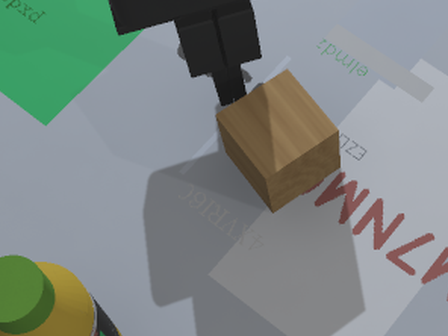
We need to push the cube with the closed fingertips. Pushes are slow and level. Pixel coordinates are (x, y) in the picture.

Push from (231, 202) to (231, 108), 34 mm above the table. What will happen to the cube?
It slides, and turns clockwise by about 25° (seen from above).
